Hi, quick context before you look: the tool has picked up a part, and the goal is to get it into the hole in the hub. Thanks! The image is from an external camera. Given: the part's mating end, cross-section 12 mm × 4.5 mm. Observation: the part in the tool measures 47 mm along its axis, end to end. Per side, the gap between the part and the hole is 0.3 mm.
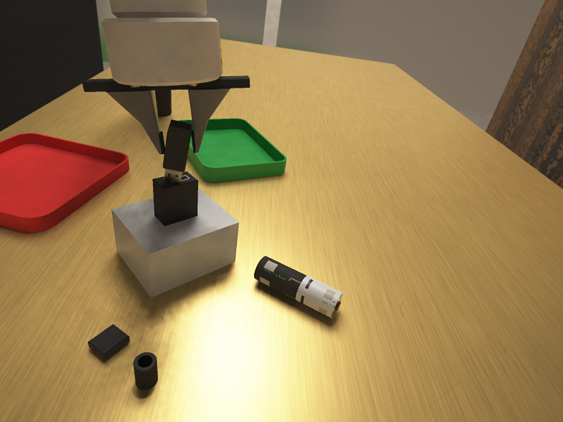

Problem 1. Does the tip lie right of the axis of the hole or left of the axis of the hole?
left
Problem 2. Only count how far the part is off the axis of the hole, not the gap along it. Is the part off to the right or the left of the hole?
It's off to the left.
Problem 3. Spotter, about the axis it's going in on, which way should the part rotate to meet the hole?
Counterclockwise
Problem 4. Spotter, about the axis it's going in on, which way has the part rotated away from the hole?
Clockwise
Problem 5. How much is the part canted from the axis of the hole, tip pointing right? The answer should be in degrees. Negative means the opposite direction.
-7.6
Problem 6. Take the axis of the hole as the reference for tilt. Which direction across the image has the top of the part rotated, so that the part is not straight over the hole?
Right
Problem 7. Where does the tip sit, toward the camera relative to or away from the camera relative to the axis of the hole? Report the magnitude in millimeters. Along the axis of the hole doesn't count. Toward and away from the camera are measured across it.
toward, 3.6 mm
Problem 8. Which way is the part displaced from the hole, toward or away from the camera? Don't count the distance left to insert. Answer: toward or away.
toward
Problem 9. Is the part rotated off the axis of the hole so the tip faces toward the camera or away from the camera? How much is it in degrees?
away, 8.6°
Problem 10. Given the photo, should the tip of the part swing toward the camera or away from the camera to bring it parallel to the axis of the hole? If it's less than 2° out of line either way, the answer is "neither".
toward
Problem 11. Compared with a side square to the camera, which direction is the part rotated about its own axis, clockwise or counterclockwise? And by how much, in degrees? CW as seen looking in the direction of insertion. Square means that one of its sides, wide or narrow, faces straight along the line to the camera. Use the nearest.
Can't tell exactly from this view: somewhere between 6.0° clockwise and 22.0° counterclockwise. I'd look again from closer, or from another side.
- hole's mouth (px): x=179, y=178
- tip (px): x=172, y=179
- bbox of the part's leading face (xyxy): [163, 176, 180, 182]
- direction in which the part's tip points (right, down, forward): [-0.30, 0.74, 0.60]
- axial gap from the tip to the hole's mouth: 1.3 mm
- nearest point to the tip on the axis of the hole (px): x=179, y=177
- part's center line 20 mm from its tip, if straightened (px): x=171, y=155
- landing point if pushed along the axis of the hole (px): x=172, y=181
